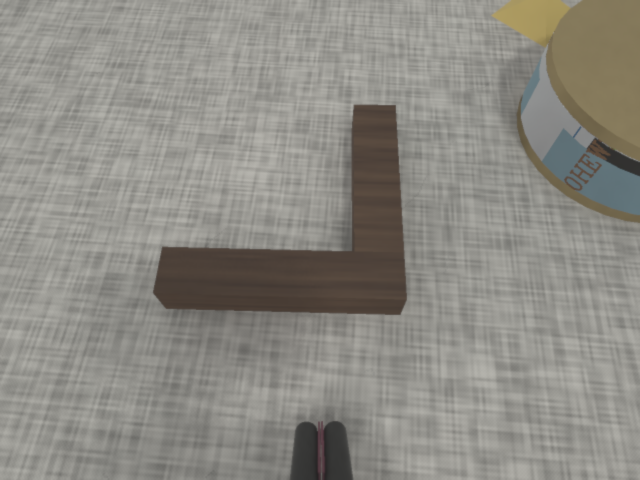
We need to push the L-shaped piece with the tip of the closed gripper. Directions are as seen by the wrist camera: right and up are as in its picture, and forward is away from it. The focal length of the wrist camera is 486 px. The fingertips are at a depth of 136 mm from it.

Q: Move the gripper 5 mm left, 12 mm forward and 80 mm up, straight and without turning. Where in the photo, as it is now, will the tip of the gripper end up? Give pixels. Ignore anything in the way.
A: (305, 165)

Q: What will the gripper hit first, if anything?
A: Nothing

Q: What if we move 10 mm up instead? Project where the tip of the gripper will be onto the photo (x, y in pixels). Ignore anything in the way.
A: (320, 407)
